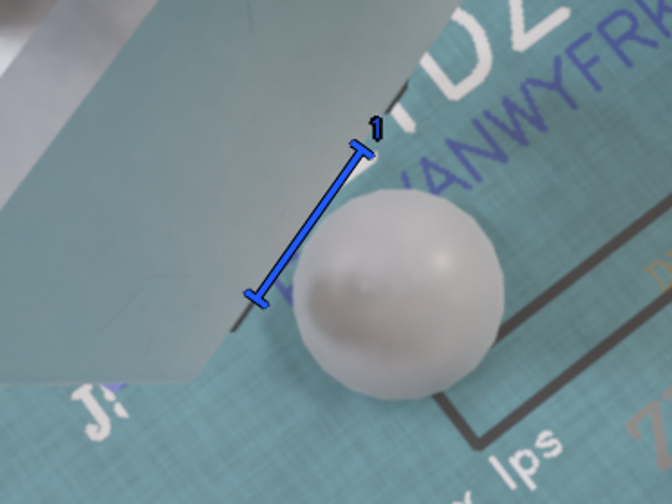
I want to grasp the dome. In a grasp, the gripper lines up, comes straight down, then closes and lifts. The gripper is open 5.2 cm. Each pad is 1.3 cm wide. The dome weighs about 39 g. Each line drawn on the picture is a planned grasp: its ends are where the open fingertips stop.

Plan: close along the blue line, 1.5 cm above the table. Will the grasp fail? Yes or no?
Yes
